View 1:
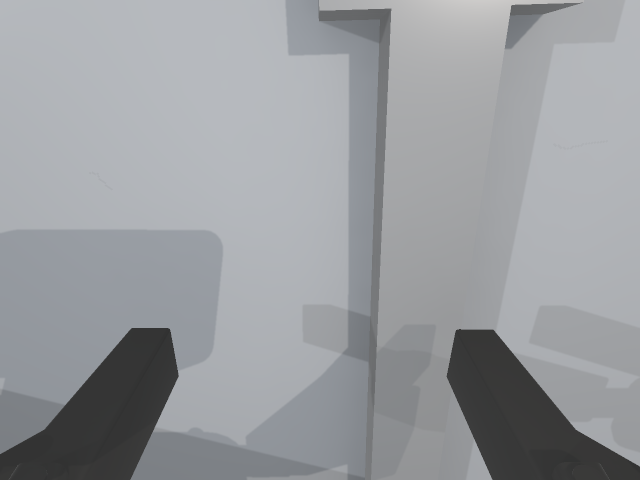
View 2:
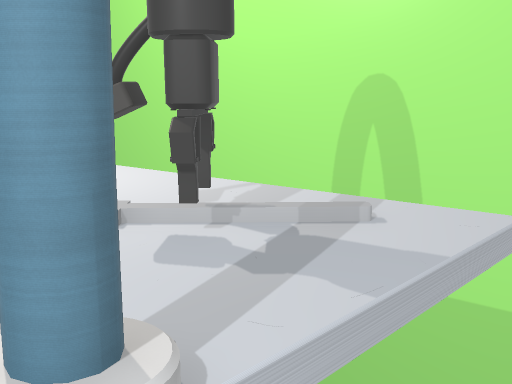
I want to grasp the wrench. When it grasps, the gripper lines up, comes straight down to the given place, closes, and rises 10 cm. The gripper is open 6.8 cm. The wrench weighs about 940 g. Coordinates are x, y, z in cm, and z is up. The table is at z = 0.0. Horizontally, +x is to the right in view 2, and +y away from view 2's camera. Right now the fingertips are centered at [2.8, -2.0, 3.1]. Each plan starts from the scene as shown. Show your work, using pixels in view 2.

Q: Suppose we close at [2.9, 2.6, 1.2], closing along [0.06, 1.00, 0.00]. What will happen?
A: Open fingertips: [196, 212] and [207, 198]
Their height above the table: 1.2 cm
Way in: clear.
The fingers overlap it by 0.3 cm from their tips.
Width at the pads: 2.4 cm
Once gripped, the pads press on it head-on.
Weight: about 940 g
Center of mass: [203, 212], 0.3 cm horizontally from the middle of where it's gripped
The pads can hold that.
Answer: It's held firmly, and lifts cleanly.

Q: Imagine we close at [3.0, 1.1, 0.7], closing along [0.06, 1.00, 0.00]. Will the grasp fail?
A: Open fingertips: [197, 220] and [207, 205]
Their height above the table: 0.7 cm
Way in: clear.
The fingers overlap it by 0.7 cm from their tips.
Width at the pads: 2.4 cm
Once gripped, the pads press on it head-on.
Weight: about 940 g
Center of mass: [203, 212], 0.1 cm horizontally from the middle of where it's gripped
The pads can hold that.
Answer: No.
